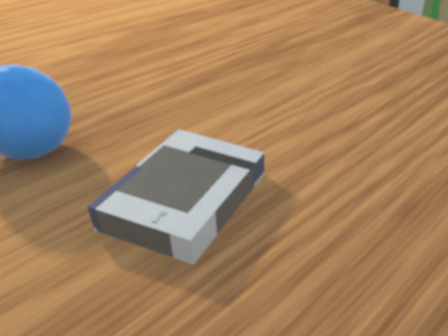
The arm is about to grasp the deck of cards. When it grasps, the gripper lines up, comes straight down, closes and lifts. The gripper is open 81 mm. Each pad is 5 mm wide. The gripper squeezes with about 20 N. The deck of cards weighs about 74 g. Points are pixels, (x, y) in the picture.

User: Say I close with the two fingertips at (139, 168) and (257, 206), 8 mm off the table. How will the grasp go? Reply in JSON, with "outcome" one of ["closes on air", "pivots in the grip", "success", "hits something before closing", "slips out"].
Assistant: {"outcome": "success"}
